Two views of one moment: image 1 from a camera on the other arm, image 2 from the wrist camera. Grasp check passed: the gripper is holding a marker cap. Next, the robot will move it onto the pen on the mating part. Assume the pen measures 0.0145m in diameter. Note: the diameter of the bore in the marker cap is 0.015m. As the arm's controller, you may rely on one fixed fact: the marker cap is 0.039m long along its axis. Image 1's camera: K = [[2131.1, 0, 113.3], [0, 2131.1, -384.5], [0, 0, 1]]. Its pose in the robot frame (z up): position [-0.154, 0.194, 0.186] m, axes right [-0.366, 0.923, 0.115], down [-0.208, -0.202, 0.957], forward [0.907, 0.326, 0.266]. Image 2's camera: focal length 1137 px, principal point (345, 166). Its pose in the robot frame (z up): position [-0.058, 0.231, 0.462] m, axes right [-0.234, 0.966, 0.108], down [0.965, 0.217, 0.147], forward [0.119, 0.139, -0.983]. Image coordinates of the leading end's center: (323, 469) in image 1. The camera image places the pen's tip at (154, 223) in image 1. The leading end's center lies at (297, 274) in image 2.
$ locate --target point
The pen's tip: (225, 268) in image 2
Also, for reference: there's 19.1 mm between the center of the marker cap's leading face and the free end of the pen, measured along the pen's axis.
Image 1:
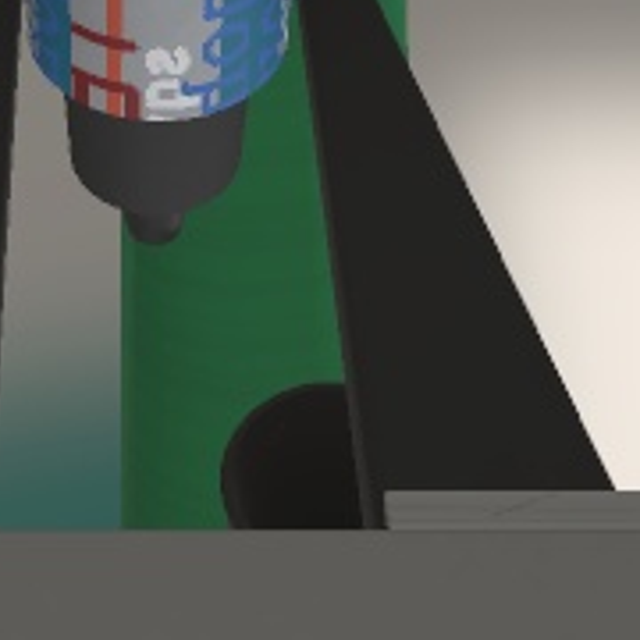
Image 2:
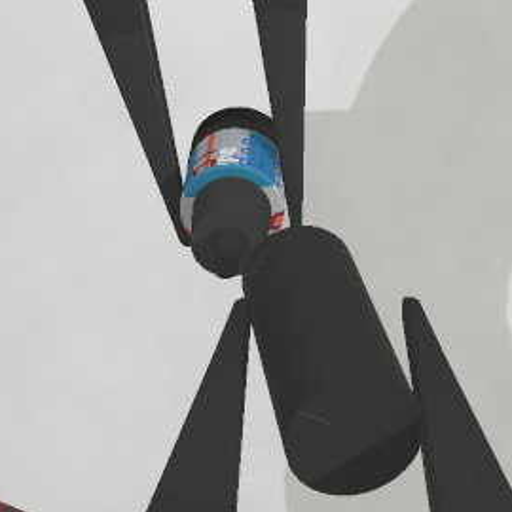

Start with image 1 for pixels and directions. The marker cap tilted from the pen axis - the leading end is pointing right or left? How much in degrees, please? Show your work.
Leading end at (323, 469)
10 mm back along its center line: (339, 544)
If it were straight, that would be at (317, 547)
The difference has a component of 21.7 px right
At about 12.26 px/mm, that's 21.7 / 12.26 = 1.8 mm
Its back end leans asin(1.8 / 10) = 10° that way, so its leading end points left
So: left, 10°
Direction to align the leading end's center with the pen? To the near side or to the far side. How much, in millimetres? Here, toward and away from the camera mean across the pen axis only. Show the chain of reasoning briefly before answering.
Image 1: leading end at (323, 469), pen at (154, 223)
Image 2: leading end at (297, 274), pen at (225, 268)
Let g be the gap along the axis, d the offset away from image 1's camera, and s the offset to the right in image 1
s ≈ 14.2 mm
In image 1 it looks 18.5 mm out along the axis: 0.67 g - 0.74 d + 0.05 s = 18.5
In image 2 it looks -0.2 mm out along the axis: 0.51 g + 0.8 d - 0.31 s = -0.2
Solving: g = 19.0 mm, d = -6.9 mm
So: far side, 6.9 mm
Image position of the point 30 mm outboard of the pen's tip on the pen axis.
(150, 469)
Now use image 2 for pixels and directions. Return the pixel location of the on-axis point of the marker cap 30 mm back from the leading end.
(340, 395)
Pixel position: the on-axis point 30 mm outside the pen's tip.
(212, 375)
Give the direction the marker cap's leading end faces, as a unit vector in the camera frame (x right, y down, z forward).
[-0.21, -0.42, 0.88]
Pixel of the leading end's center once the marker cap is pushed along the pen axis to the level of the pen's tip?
(298, 214)
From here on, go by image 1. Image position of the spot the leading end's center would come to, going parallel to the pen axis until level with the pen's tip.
(337, 306)
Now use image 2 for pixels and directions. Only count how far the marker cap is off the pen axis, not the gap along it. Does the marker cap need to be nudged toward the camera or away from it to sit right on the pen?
Away from it
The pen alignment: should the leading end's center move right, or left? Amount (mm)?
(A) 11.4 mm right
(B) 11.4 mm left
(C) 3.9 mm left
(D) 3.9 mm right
B
